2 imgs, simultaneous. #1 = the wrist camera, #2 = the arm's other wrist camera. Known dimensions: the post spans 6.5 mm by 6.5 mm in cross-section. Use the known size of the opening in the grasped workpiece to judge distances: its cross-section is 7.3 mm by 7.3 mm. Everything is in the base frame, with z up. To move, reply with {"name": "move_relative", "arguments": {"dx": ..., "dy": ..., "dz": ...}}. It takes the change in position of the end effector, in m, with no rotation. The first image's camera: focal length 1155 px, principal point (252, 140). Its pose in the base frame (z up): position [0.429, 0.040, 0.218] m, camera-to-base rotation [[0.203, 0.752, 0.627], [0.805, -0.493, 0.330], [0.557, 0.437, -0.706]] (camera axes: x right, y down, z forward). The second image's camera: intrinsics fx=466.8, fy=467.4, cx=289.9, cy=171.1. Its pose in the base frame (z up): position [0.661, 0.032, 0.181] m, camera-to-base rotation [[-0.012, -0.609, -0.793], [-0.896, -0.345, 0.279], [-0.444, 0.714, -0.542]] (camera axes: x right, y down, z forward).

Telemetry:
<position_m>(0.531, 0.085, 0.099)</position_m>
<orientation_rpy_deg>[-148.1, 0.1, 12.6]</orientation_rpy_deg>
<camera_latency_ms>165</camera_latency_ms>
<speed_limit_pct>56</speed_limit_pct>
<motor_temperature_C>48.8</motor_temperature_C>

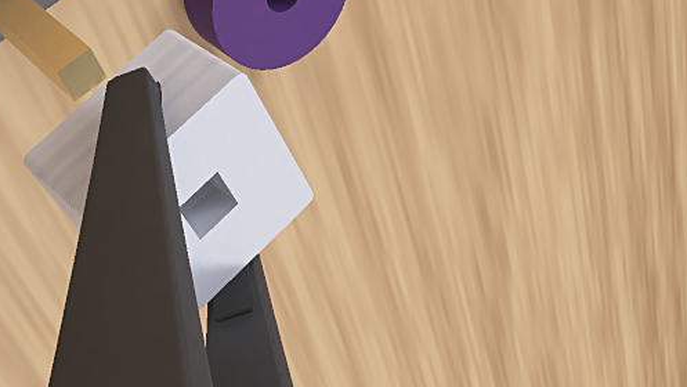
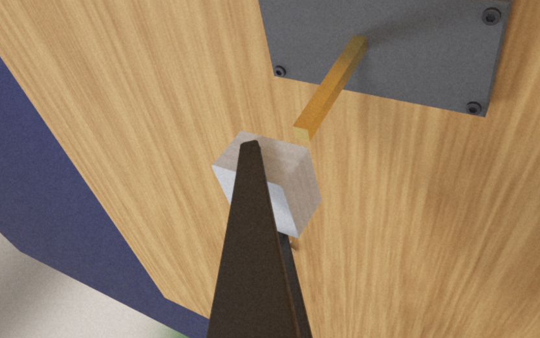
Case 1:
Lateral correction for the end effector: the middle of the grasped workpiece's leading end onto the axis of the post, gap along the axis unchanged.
{"name": "move_relative", "arguments": {"dx": -0.003, "dy": 0.002, "dz": 0.000}}

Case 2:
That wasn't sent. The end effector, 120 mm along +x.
{"name": "move_relative", "arguments": {"dx": 0.120, "dy": 0.000, "dz": 0.000}}
